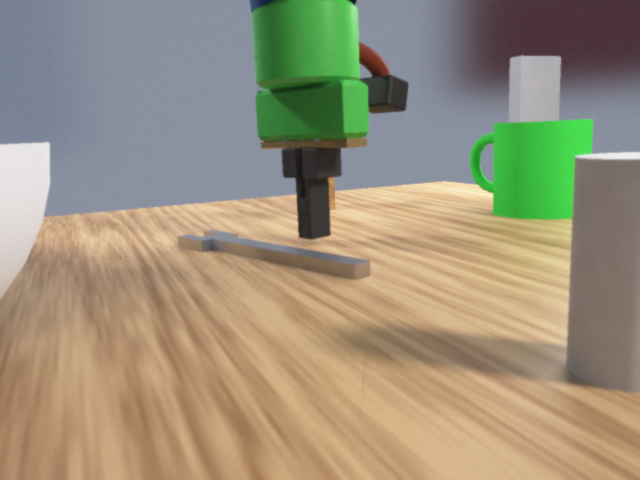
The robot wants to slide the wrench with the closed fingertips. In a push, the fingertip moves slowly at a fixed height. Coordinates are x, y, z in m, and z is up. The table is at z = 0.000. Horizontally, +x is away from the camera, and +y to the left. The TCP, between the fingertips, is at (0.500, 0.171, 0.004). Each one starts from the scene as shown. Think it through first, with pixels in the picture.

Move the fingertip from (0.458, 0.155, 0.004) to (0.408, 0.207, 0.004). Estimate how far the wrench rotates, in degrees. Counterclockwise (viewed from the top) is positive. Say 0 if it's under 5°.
Center of mass: (259, 250)
Path: (338, 247) to (253, 267)
Looking along the push, its line passes 0.038 m left of the center of mass.
Pushing on the left turns it clockwise.
Answer: -32

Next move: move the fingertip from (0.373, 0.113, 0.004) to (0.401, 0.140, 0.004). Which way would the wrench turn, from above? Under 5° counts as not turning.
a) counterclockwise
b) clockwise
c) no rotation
Center of mass: (259, 250)
Path: (422, 275) to (367, 265)
Looking along the push, its line passes 0.009 m right of the center of mass.
The fingertip meets that side 43° from head-on, so it slides along it, and the force ends up near the center of mass.
Answer: c
